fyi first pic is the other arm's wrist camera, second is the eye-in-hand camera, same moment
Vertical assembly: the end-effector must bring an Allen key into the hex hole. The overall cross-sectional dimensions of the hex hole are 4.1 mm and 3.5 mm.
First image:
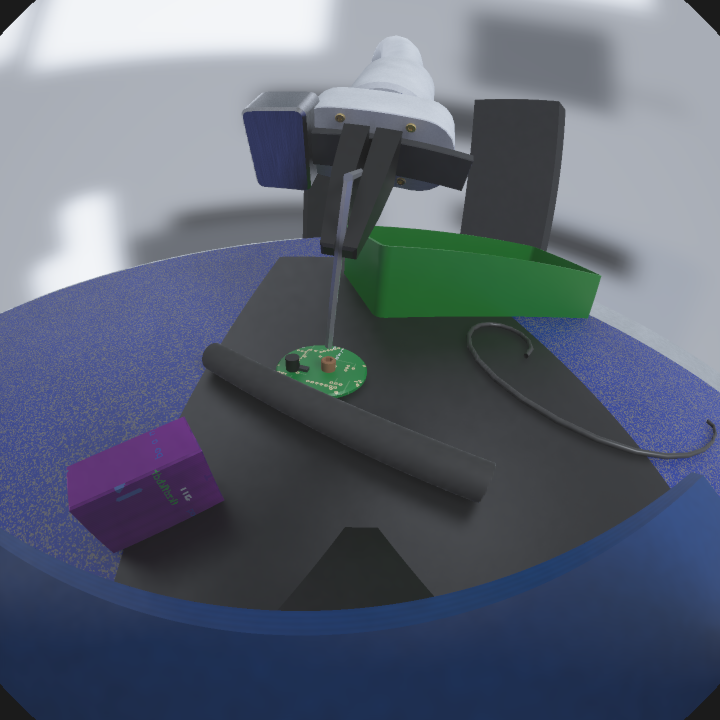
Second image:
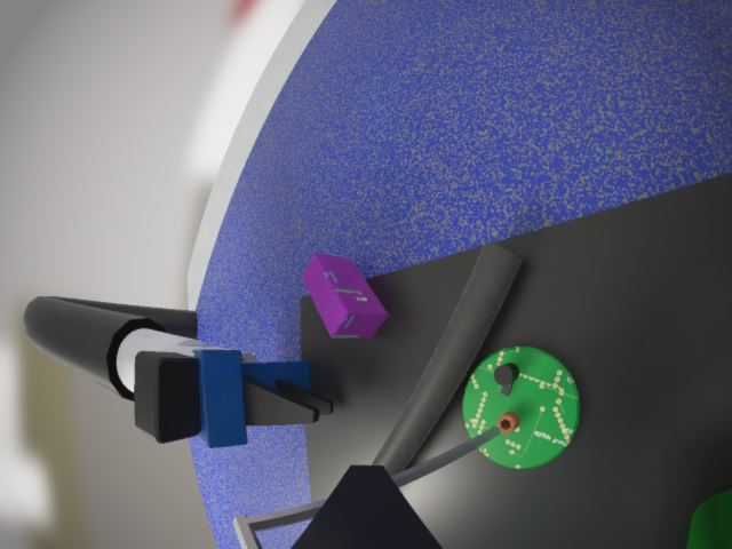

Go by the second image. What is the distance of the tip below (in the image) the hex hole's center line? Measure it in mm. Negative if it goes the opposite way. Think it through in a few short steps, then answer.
Tip at (496, 430), hex hole at (505, 424)
Gap along the axis ≈ 6.9 mm
Pushed straight in, it lands at (505, 424)
Its miss has a component of 0.1 px up in the image
Scale that way ≈ 2.81 px/mm
Offset = 0.1 / 2.81 = 0.0 mm
So: 0.0
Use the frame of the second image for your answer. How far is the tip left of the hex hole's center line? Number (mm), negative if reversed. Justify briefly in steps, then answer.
Tip at (496, 430), hex hole at (505, 424)
Gap along the axis ≈ 6.9 mm
Pushed straight in, it lands at (505, 424)
Its miss has a component of 0.3 px left
Scale that way ≈ 2.73 px/mm
Offset = 0.3 / 2.73 = 0.1 mm
So: 0.1
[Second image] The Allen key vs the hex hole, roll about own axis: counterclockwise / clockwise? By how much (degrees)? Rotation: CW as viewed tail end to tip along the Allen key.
Hard to tell from this view: probably between 11 degrees clockwise and 17 degrees counterclockwise. I'd look again from closer, or from another side.
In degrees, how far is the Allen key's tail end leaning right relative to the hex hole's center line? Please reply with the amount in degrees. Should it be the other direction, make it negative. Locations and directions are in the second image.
-9
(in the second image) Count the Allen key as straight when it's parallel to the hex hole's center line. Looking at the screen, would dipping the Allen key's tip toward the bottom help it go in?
Yes
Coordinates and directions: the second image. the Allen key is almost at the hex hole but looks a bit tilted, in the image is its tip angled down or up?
its tip is angled up.
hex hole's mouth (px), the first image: (328, 359)
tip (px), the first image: (328, 346)
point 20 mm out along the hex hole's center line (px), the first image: (329, 320)
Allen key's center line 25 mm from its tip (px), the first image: (333, 299)
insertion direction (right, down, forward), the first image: [-0.07, 0.85, 0.52]
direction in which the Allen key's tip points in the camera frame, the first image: [-0.14, 0.75, 0.64]
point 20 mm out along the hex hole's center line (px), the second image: (476, 444)
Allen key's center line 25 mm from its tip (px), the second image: (441, 461)
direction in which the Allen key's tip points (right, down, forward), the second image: [0.84, 0.02, 0.54]
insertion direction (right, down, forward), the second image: [0.75, 0.12, 0.65]
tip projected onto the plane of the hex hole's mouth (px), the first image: (328, 359)
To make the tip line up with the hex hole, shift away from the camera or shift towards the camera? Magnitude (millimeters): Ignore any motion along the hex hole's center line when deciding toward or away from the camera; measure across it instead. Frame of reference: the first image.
0.1 mm away
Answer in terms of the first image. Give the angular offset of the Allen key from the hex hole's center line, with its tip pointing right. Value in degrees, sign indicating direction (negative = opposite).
-4
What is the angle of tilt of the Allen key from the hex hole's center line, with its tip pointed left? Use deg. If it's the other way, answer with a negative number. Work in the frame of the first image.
4
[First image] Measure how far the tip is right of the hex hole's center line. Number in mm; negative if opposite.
0.0
